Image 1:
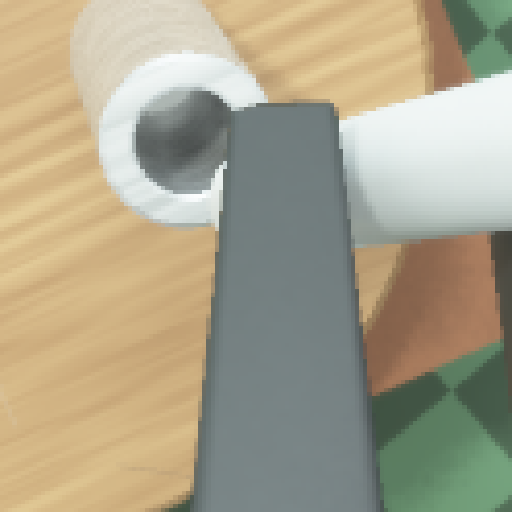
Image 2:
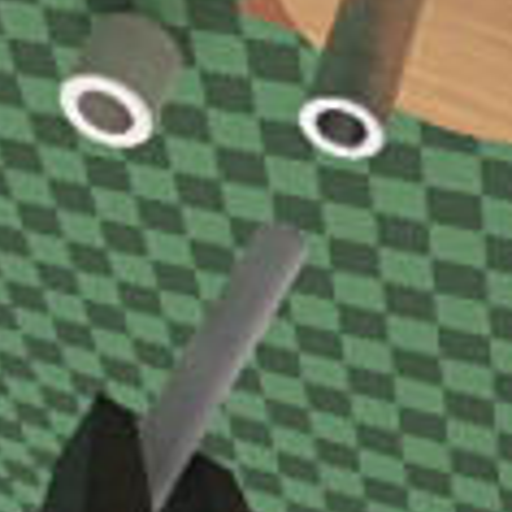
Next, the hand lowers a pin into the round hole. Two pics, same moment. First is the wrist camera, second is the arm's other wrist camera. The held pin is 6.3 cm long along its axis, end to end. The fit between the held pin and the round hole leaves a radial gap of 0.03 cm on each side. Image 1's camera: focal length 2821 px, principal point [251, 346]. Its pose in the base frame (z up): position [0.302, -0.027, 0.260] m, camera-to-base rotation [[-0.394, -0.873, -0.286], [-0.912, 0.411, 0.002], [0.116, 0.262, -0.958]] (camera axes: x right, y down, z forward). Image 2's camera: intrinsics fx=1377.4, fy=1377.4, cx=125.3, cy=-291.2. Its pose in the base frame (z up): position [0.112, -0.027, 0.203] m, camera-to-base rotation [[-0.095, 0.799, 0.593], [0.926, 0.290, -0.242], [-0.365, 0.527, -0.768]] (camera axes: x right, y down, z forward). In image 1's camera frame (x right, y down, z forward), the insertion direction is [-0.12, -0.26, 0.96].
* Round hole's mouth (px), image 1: [189, 142]
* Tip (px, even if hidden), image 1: [260, 201]
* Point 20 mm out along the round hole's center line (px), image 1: [221, 208]
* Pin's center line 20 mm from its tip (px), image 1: [347, 184]
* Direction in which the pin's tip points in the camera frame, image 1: [-0.22, -0.01, 0.98]
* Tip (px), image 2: [287, 233]
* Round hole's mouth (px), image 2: [341, 128]
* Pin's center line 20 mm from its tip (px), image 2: [202, 376]
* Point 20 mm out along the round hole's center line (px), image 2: [301, 252]
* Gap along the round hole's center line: 1.89 cm
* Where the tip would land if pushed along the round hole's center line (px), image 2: [325, 118]
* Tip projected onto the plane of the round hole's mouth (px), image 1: [226, 140]

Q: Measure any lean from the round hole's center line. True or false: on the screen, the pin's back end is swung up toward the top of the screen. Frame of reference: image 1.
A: True

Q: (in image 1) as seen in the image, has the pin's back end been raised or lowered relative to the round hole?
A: it's been raised.

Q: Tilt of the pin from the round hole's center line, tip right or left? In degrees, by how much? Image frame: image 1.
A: 6° left

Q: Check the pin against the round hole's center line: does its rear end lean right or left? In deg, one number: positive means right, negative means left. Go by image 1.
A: +6

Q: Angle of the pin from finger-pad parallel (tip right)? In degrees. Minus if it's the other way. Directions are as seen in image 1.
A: -10

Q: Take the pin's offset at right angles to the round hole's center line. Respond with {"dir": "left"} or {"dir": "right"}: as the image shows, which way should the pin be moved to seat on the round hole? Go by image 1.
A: {"dir": "left"}

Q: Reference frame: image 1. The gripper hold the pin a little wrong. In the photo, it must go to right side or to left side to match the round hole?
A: Left side

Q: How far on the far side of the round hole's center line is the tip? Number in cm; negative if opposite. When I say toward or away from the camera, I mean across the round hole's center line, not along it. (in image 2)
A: -0.08

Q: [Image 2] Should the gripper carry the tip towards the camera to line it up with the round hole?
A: No
